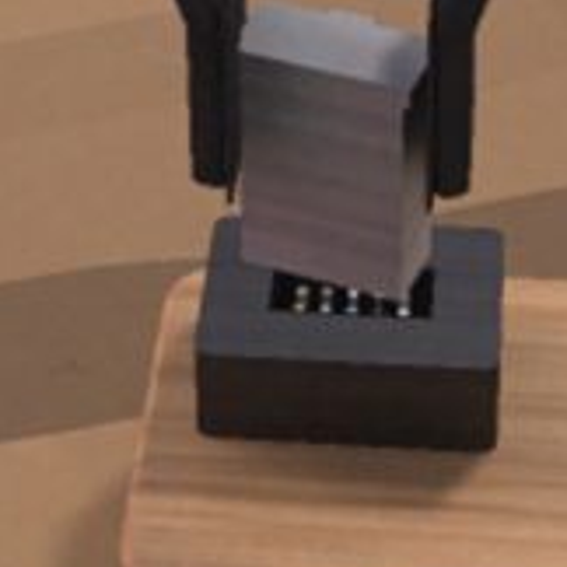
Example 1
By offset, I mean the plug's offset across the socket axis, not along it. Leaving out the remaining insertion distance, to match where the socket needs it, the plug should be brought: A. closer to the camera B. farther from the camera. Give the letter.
B
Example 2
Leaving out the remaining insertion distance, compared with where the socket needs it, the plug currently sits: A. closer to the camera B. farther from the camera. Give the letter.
A
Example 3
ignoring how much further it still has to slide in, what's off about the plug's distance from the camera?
it's too close
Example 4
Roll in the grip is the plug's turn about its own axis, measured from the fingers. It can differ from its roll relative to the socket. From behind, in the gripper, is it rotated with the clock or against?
with
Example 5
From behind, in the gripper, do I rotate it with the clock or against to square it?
against
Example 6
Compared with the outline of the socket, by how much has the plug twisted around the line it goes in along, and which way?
Clockwise, 18°.
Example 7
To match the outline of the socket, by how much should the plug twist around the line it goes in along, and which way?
Anticlockwise, 18°.
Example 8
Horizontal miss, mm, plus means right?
-1.5 mm
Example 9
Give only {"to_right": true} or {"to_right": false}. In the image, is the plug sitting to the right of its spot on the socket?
{"to_right": false}
